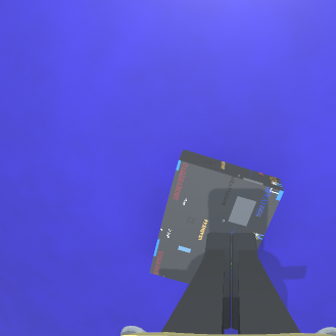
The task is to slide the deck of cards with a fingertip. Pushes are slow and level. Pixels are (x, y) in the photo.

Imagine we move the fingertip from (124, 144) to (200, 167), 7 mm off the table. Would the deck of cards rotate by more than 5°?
Yes.
